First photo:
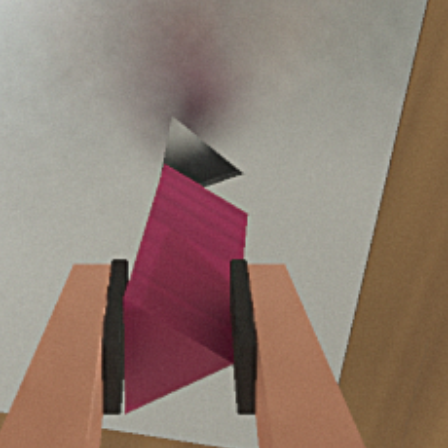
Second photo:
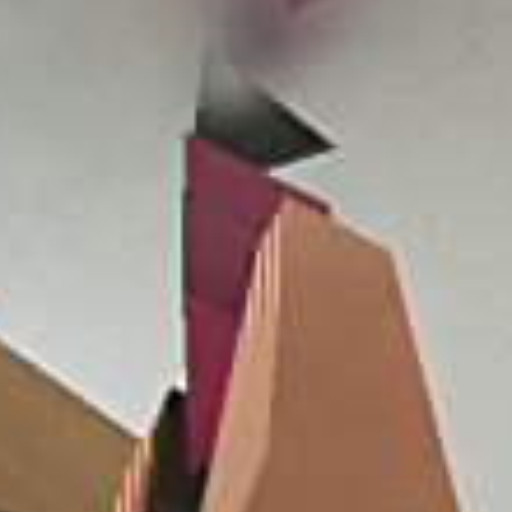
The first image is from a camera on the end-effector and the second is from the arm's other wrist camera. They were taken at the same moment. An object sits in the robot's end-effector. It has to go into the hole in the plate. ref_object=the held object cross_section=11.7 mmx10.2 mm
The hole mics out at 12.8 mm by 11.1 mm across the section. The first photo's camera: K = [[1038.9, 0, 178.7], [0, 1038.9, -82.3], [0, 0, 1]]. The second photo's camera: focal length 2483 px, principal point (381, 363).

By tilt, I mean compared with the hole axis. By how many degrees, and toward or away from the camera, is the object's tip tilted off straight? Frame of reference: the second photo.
5 degrees, away from the camera.

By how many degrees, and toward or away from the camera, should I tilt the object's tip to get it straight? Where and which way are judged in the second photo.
5 degrees, toward the camera.

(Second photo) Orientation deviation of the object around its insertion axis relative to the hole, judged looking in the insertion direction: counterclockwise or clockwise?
counterclockwise

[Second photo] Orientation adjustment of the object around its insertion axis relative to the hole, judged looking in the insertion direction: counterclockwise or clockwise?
clockwise

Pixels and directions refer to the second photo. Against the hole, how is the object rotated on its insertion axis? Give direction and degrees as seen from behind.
Anticlockwise 10°

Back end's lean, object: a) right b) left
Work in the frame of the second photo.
a

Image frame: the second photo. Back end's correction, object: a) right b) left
b

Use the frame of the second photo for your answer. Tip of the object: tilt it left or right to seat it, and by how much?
Right by 3°
